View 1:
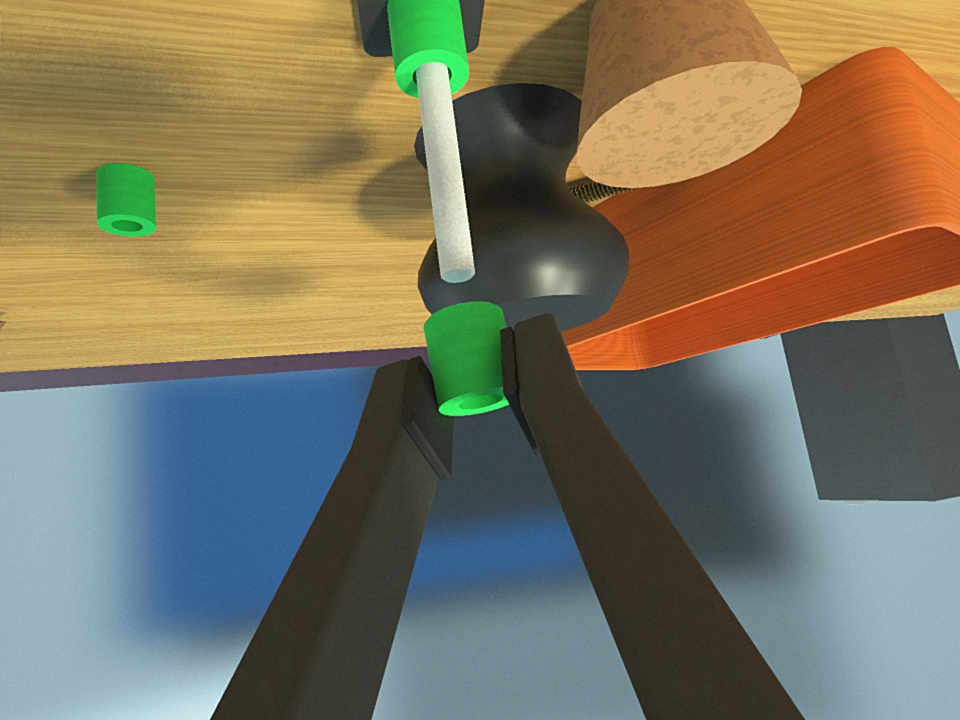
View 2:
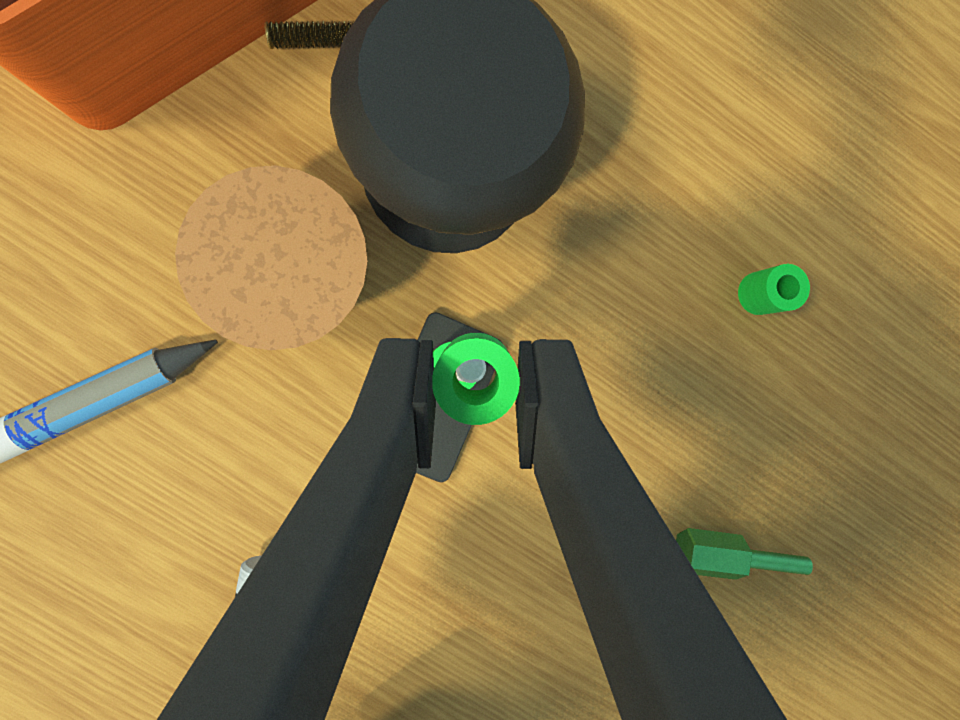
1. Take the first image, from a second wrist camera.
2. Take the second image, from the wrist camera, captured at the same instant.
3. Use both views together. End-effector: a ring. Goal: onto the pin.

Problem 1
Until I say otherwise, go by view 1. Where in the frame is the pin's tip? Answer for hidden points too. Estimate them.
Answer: (458, 278)
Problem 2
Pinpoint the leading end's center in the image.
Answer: (463, 319)
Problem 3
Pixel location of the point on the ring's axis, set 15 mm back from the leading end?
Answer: (478, 392)
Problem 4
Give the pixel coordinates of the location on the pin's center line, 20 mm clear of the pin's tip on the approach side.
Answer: (471, 377)
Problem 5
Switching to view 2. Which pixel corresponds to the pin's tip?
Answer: (471, 367)
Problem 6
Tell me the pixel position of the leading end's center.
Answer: (475, 370)
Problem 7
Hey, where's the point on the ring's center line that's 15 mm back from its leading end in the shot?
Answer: (475, 380)
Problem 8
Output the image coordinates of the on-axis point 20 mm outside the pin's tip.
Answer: (483, 367)
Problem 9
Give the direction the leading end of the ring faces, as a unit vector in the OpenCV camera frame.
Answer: [-0.01, -0.11, 0.99]
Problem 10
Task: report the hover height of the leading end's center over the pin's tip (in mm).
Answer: 8.6 mm
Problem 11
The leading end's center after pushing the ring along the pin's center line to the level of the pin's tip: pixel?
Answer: (471, 370)
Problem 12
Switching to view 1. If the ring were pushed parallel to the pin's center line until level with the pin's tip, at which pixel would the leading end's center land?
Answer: (457, 277)
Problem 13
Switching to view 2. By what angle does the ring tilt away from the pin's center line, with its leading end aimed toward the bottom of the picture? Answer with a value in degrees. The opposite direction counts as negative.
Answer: -7
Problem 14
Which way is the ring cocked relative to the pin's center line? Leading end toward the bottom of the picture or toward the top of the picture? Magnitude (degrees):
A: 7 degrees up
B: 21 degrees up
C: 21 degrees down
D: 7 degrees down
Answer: A
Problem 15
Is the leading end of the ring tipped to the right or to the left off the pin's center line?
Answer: Right
